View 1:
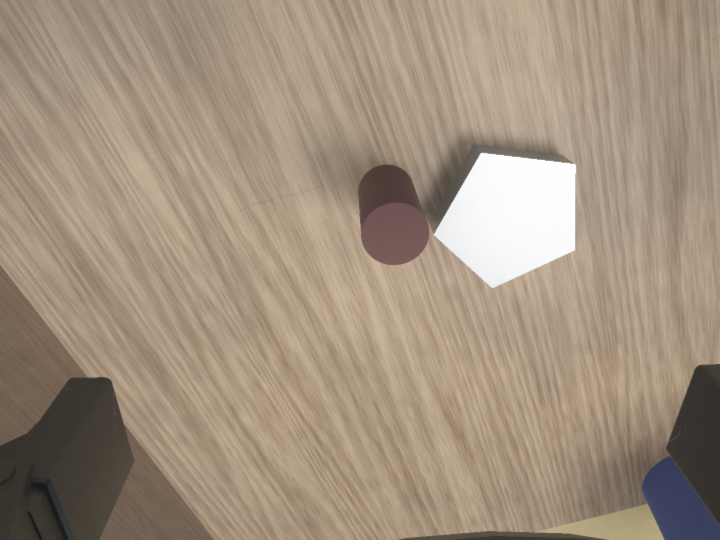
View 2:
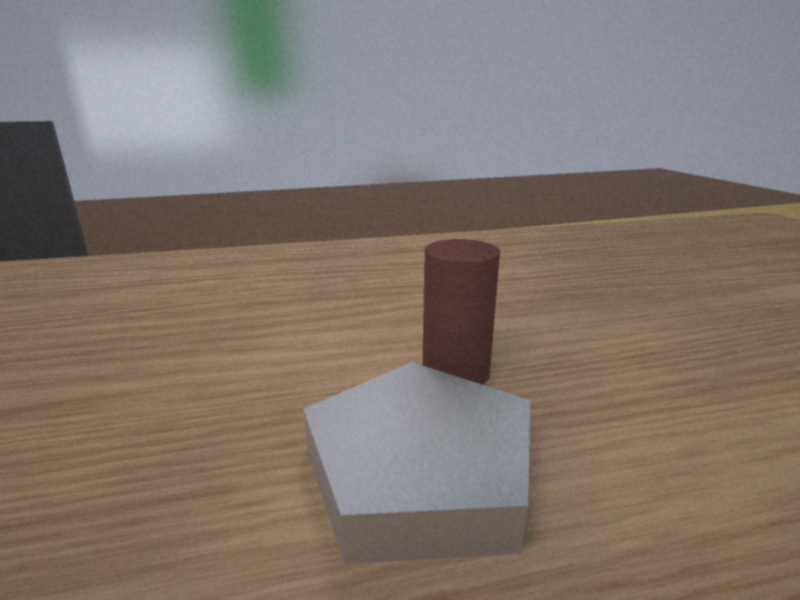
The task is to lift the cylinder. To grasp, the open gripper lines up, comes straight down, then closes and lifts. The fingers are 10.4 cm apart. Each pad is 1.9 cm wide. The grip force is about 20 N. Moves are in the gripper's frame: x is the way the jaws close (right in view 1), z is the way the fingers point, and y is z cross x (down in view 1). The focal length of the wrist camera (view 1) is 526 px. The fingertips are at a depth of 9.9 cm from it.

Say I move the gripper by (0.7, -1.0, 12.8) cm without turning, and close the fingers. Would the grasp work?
No.
